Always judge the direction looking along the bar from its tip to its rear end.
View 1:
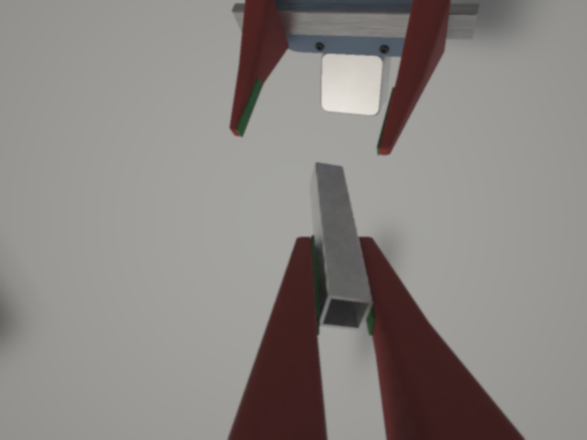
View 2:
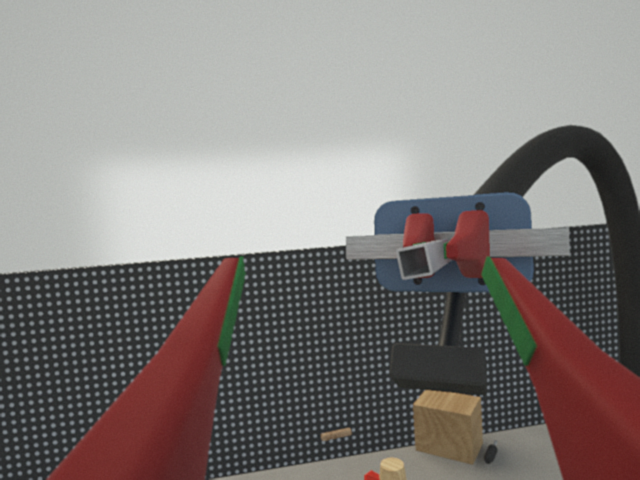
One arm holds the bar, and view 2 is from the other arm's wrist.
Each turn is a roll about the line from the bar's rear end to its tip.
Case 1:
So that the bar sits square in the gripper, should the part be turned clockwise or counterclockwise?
clockwise

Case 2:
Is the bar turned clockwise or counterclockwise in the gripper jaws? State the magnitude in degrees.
10° counterclockwise

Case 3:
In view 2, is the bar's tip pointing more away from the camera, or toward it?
toward
